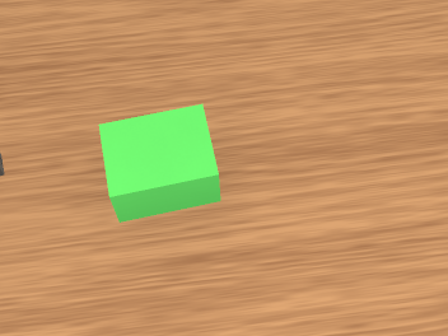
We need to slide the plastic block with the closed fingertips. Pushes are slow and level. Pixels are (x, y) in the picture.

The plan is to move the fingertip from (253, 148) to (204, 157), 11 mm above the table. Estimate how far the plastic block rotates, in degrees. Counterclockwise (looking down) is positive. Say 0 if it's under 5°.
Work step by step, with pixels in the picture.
In the picture, it goes mostly left.
The center of mass is at (160, 163).
The push's line passes through the center of mass.
Pushing left, through the center of mass, slides it with almost no turn.
Answer: 0
